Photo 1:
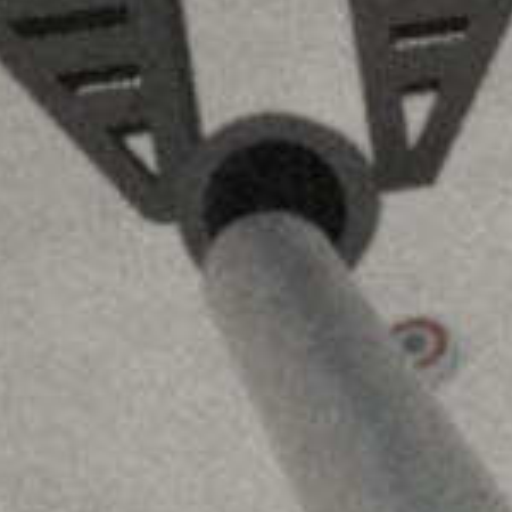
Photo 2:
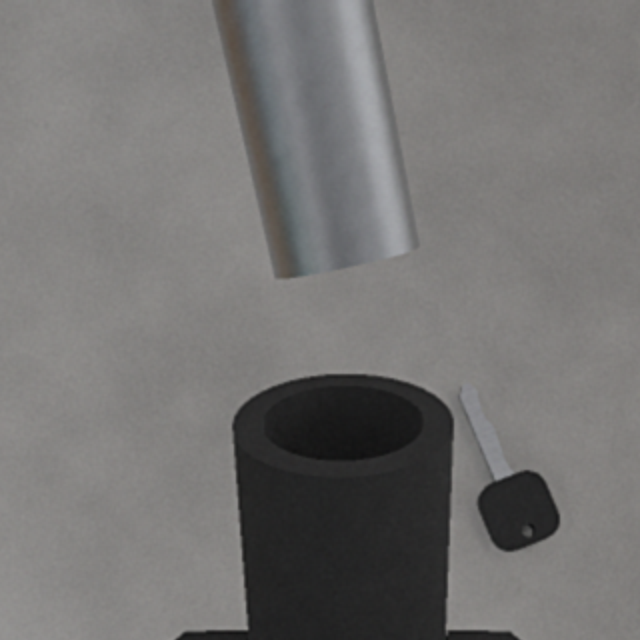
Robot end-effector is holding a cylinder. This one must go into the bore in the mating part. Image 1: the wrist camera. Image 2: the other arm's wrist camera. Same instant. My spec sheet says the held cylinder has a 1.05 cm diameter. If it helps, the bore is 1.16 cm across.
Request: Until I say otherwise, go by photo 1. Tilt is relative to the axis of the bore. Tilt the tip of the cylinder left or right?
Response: Right
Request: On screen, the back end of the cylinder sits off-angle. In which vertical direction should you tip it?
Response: Up
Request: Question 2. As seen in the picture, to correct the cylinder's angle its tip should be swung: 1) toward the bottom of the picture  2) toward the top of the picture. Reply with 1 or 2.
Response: 1
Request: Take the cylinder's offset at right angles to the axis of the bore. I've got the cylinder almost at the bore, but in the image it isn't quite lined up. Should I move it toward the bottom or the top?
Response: top
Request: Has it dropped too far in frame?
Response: Yes
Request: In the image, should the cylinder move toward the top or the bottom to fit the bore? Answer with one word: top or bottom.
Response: top
